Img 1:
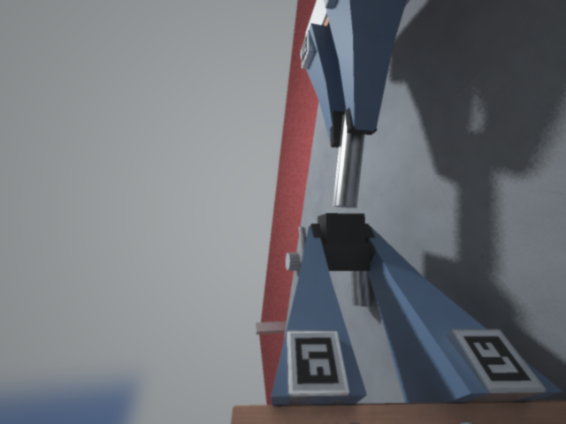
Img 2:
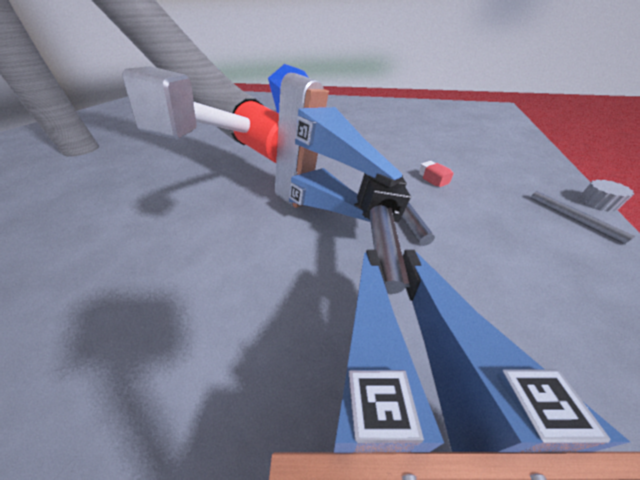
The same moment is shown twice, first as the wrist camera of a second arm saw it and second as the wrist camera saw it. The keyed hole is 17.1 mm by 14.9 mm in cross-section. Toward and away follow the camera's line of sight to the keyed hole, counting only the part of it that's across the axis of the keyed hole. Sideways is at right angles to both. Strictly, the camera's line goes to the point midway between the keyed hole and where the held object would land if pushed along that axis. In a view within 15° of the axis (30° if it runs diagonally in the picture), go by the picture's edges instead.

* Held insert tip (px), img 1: (345, 206)
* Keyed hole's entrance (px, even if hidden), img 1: (338, 214)
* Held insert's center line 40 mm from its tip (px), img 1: (352, 145)
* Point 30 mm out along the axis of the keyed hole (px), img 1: (337, 170)
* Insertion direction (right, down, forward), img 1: [0.00, 1.00, -0.09]
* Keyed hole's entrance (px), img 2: (387, 208)
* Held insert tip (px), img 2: (378, 213)
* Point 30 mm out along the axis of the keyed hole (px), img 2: (398, 233)
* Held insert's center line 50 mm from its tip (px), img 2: (388, 269)
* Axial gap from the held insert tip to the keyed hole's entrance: 4.6 mm
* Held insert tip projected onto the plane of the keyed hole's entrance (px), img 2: (377, 209)
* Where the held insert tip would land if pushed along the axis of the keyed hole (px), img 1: (345, 214)
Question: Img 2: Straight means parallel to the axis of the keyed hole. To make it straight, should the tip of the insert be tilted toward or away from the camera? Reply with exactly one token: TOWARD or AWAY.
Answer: AWAY
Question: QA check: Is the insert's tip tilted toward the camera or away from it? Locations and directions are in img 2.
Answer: The tip is tilted 4° toward the camera.
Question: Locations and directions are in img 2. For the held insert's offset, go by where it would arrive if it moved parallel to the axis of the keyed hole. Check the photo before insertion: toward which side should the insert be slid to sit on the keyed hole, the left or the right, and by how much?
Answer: The right, 6.8 mm
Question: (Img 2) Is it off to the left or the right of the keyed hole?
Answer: left
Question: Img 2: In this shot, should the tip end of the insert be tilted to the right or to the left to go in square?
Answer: It should be tilted to the left.
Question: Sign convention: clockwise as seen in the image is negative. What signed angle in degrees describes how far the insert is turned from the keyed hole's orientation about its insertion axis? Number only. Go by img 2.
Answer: 34
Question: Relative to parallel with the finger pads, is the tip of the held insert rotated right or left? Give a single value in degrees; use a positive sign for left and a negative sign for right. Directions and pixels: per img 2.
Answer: -4
